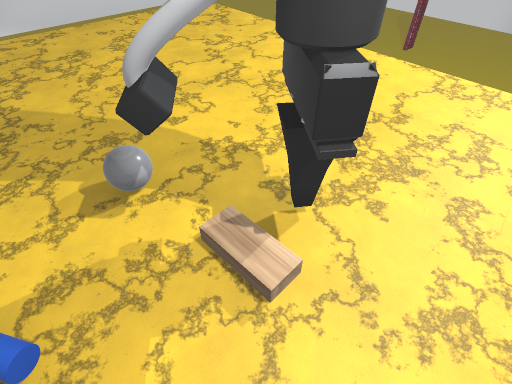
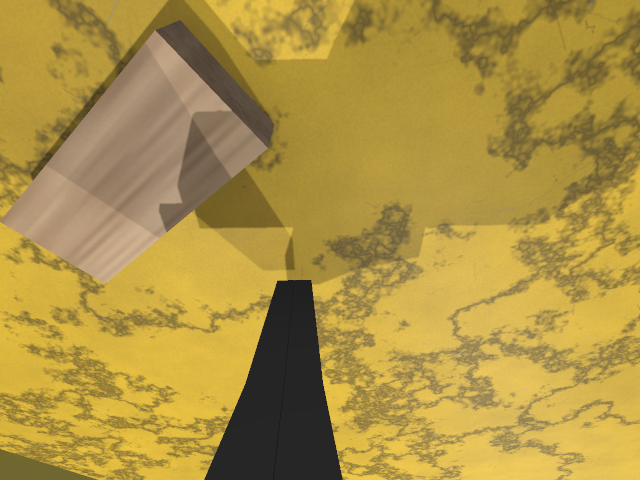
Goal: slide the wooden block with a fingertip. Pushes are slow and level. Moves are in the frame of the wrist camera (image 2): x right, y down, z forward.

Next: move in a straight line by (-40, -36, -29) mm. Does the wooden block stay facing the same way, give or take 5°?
Yes.
